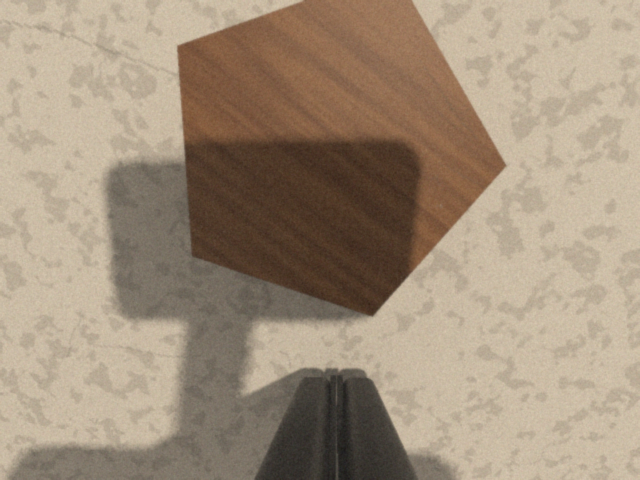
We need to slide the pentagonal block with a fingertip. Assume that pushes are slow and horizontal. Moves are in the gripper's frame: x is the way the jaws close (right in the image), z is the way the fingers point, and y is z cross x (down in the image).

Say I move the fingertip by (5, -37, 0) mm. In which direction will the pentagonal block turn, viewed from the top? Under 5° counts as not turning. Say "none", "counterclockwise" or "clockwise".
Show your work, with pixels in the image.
The push goes from (336, 395) to (362, 238).
In the image, it goes mostly up.
The center of mass is at (327, 157).
The push's line passes right of the center of mass.
Pushing up, right of the center of mass, turns it counterclockwise.
Answer: counterclockwise

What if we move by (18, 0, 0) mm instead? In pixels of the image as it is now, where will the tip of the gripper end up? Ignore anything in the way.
(415, 396)
